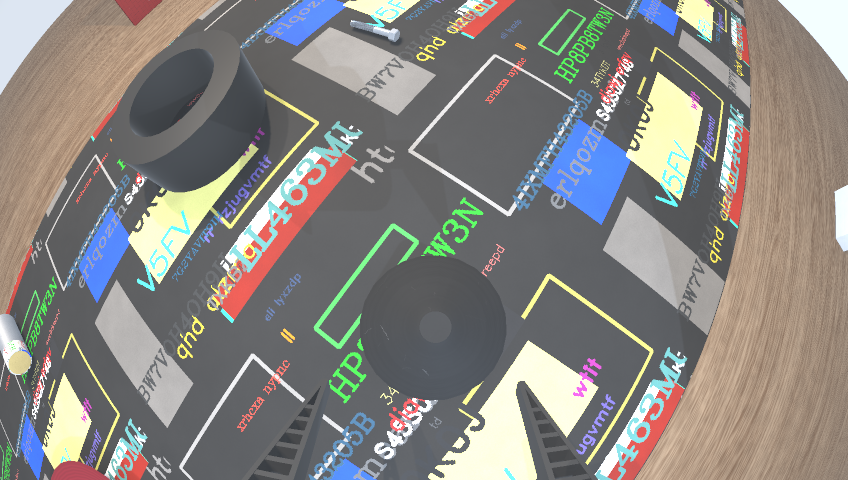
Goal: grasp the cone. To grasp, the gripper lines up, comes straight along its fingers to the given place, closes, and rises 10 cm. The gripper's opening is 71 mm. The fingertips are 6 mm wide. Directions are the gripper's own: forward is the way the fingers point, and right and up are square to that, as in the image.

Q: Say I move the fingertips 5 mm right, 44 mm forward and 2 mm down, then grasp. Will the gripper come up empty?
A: Yes.
